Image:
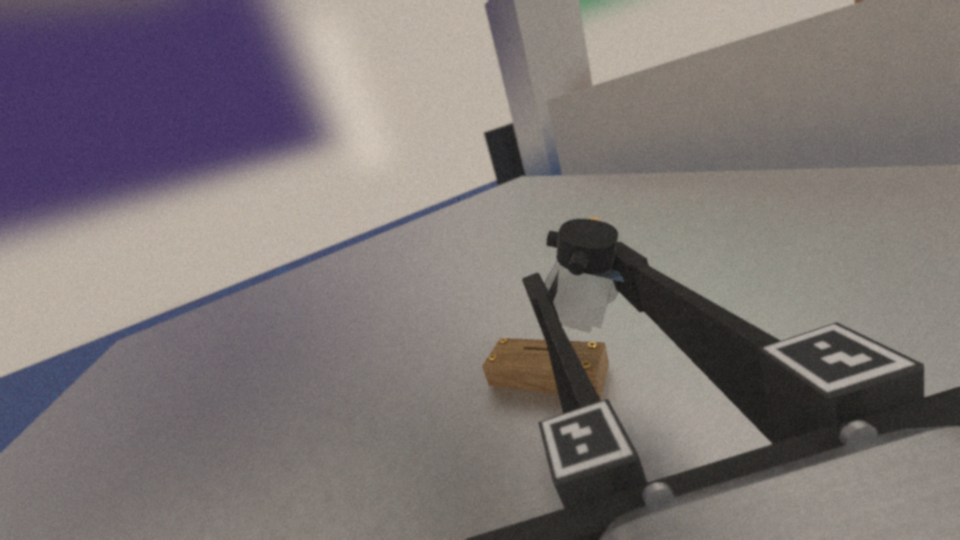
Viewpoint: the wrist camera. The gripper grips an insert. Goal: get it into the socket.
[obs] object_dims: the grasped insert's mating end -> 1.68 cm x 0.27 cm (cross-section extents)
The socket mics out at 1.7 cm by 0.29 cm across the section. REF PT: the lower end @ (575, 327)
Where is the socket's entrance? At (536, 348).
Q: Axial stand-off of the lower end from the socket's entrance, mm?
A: 13.3 mm
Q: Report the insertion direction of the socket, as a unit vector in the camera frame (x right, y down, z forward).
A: [0.28, 0.89, 0.37]
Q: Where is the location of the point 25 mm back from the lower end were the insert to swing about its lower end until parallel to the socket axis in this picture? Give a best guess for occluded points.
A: (566, 287)
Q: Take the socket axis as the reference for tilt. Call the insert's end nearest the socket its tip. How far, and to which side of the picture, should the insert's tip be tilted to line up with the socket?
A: 12° to the right
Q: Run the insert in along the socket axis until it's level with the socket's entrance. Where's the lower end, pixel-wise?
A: (580, 347)
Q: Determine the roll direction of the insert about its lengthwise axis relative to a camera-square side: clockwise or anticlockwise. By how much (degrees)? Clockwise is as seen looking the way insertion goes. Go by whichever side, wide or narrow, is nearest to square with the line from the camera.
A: 8 deg clockwise
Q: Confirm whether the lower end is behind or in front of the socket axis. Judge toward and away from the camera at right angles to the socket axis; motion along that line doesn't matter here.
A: in front
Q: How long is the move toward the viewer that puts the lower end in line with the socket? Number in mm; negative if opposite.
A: -7.6
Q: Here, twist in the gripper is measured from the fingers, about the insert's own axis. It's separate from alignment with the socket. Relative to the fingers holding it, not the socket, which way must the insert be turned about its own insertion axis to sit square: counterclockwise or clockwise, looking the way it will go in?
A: Counterclockwise
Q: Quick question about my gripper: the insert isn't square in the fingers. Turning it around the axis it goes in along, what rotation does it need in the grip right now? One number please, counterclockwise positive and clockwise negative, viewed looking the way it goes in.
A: 34°
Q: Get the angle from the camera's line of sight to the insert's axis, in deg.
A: 43
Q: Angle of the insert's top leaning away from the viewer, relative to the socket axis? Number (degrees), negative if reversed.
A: -16
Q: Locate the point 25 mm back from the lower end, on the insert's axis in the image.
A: (580, 293)
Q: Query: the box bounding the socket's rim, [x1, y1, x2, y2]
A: [522, 346, 550, 350]
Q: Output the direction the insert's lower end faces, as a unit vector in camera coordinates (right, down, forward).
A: [0.07, 0.78, 0.62]
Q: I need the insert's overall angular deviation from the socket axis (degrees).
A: 20
